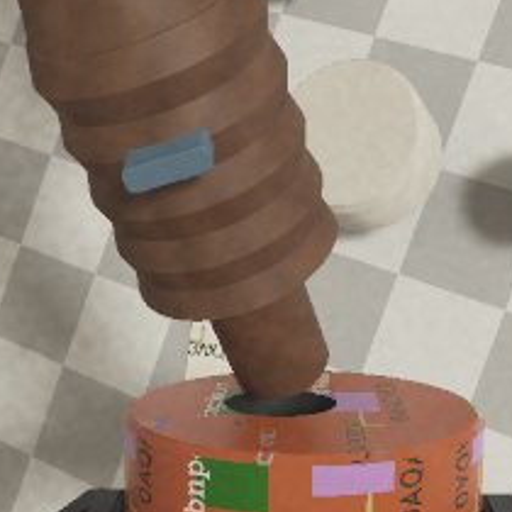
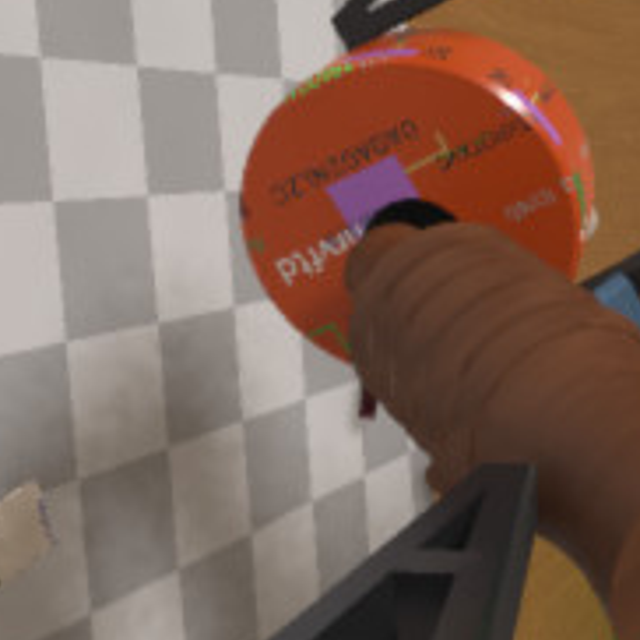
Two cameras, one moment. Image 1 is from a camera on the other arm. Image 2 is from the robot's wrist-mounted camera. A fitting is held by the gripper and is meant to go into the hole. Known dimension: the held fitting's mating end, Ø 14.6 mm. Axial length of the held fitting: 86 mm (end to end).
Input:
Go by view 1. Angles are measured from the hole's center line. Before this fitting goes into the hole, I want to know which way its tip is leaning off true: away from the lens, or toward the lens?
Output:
Away from the lens

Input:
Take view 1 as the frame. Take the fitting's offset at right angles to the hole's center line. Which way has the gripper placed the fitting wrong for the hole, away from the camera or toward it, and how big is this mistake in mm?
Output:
Away from the camera, 3 mm.

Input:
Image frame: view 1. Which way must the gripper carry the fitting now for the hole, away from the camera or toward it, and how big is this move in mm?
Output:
Toward the camera, 3 mm.

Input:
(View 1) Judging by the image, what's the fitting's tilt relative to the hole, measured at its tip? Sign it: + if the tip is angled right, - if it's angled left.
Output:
17°

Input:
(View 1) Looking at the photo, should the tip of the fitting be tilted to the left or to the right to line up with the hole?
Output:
To the left.

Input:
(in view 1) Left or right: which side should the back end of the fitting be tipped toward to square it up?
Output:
Right
